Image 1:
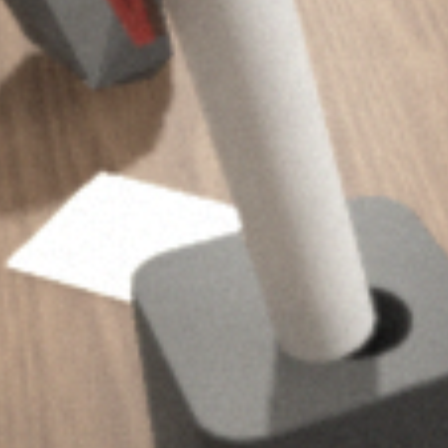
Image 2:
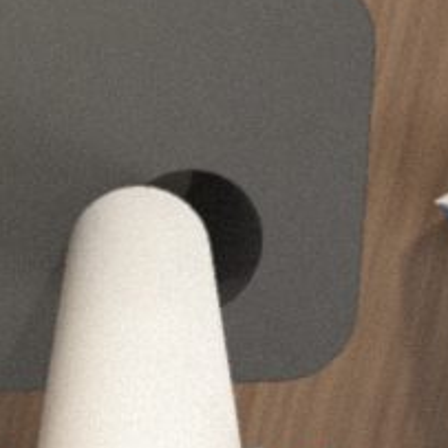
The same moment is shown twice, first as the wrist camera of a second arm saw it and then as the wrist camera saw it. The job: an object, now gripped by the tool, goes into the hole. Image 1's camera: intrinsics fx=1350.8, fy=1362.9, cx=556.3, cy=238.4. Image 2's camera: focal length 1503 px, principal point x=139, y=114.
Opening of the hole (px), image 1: x=358, y=321
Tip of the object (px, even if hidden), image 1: x=326, y=327
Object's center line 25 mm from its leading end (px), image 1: x=301, y=245
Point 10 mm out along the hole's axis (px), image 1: x=358, y=287
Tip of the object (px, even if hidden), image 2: x=139, y=253
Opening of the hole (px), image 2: x=187, y=244
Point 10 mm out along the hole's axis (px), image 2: x=202, y=263
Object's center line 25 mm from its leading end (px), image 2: x=139, y=307
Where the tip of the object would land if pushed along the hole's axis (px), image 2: x=136, y=249
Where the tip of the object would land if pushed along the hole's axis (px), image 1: x=326, y=333
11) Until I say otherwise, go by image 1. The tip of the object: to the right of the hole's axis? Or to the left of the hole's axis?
Left
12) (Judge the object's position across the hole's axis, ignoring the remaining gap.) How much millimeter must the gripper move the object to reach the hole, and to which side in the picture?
7.2 mm to the right
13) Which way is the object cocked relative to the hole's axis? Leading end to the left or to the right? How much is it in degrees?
9.6 degrees right
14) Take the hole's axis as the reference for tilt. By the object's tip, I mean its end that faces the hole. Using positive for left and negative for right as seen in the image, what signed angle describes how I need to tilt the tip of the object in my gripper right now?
9.6°
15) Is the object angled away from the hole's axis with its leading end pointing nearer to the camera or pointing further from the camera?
Further
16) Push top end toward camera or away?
away
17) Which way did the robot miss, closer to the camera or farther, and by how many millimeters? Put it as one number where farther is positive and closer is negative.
-3.6 mm
